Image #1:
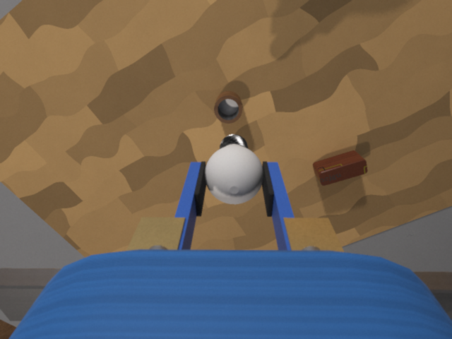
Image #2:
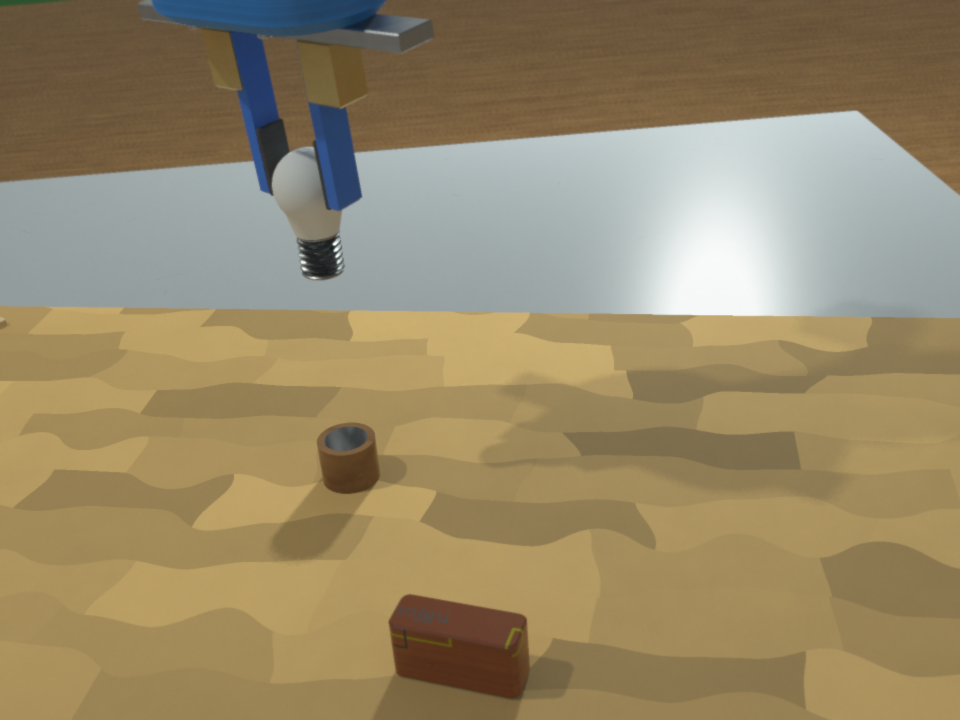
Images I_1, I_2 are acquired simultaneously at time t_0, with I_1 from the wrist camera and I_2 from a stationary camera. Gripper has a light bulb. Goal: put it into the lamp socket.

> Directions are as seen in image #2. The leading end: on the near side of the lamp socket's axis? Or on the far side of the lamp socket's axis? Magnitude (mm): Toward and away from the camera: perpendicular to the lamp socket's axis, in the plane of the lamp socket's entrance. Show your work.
Image #2: leading end at (323, 271), lamp socket at (345, 438)
Image #1: leading end at (233, 146), lamp socket at (228, 109)
Let g be the gap along the axis, d the offset away from image #2's camera, and s the offset to the right in image #2
s ≈ 1.1 mm
In image #2 it looks 64.3 mm out along the axis: 0.84 g + 0.55 d = 64.3
In image #1 it looks 4.5 mm across the axis (right is positive): -0.79 d + 0.61 s = 4.5
Solving: g = 79.7 mm, d = -4.8 mm
Final answer: Near side, 4.8 mm
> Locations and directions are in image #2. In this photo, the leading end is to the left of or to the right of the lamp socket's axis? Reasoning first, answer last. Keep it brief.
Leading end at (323, 271), lamp socket at (345, 438)
Gap along the axis ≈ 79.9 mm
Pushed straight in, it lands at (349, 444)
Its miss has a component of 2.5 px right
Scale that way ≈ 2.4 px/mm
Offset = 2.5 / 2.4 = 1.0 mm
Final answer: Right
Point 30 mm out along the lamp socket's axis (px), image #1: (227, 119)
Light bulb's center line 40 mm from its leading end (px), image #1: (234, 180)
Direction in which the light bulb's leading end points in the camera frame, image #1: [0.02, -0.46, 0.89]
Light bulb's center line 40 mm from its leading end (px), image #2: (308, 172)
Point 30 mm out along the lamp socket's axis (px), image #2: (336, 377)
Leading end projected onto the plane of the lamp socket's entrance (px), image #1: (233, 112)
